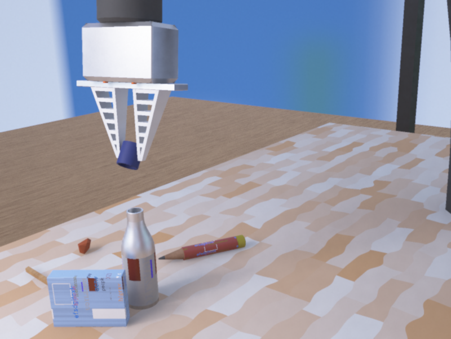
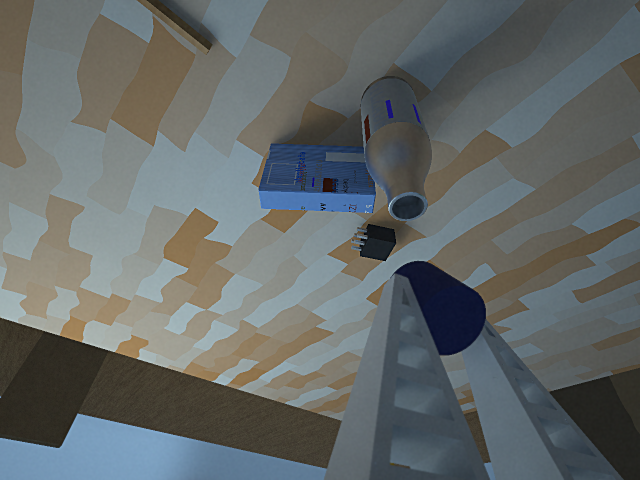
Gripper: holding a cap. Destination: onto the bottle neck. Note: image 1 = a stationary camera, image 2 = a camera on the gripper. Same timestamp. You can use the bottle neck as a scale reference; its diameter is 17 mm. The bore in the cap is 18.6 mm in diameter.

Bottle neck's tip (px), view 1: (134, 210)
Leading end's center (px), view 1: (127, 166)
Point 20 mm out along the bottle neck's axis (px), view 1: (133, 191)
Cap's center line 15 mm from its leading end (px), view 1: (131, 152)
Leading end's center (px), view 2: (414, 290)
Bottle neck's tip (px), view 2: (408, 207)
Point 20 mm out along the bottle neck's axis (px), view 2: (414, 240)
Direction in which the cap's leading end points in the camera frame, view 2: [-0.21, -0.25, 0.95]
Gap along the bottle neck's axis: 4.57 cm
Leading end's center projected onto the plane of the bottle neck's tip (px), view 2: (399, 204)
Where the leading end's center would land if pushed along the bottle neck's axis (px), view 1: (131, 209)
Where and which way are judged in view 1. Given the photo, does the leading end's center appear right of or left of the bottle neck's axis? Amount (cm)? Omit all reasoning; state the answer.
Left, 0.36 cm
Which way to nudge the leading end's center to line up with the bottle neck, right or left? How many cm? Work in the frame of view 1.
Right, 0.36 cm
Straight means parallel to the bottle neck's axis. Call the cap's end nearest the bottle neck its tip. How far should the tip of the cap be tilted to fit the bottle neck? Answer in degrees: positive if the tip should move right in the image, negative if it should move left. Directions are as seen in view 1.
+21.1°
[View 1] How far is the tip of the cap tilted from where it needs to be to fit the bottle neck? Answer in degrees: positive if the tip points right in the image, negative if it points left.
-21.1°
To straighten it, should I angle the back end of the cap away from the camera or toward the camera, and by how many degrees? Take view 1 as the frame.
Toward the camera, 28.1 degrees
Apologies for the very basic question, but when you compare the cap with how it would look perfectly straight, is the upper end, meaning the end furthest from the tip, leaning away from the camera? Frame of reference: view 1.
Yes
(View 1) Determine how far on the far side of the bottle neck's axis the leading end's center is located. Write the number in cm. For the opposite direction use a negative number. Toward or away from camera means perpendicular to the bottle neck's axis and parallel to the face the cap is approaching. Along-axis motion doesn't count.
0.25
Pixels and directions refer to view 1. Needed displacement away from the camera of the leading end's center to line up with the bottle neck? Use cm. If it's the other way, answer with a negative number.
-0.25
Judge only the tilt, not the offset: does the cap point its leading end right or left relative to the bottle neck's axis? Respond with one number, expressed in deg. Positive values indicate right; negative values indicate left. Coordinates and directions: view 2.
-23.2
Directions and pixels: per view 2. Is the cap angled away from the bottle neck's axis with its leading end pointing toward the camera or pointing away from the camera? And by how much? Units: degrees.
Away, 26.4°
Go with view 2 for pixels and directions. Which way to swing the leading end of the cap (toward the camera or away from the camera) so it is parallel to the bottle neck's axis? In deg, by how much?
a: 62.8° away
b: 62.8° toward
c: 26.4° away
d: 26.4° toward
d
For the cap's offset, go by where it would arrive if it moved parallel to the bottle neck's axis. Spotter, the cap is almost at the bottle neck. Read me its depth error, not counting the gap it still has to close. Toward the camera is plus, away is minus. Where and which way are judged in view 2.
+2.8 mm
